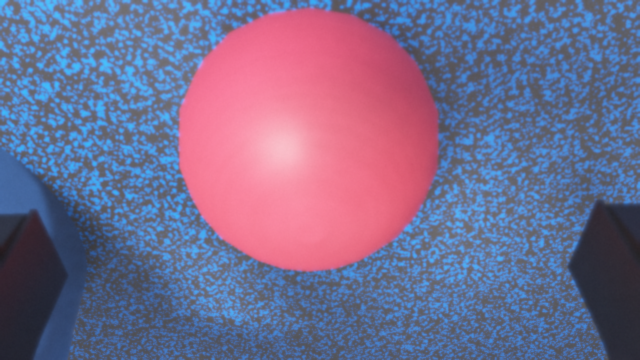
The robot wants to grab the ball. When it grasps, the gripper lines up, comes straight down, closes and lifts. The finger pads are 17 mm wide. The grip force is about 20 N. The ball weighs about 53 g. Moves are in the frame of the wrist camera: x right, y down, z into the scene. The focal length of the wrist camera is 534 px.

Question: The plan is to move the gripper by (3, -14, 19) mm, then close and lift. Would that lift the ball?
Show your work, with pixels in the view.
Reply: Open fingertips: (113, 164) and (550, 157)
Their height above the table: 34 mm
Way in: clear.
The fingers overlap it by 21 mm from their tips.
Width at the pads: 53 mm
Once gripped, the pads press on it about 10° from head-on.
Weight: about 53 g
Center of mass: (309, 141), 1 mm horizontally from the middle of where it's gripped
The pads can hold that.
Answer: Yes.

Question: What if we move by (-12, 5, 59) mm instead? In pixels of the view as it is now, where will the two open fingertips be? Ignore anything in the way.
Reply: (116, 234) and (436, 229)

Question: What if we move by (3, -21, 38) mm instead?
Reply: (142, 139) and (516, 133)

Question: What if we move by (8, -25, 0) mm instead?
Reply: (99, 98) and (625, 90)
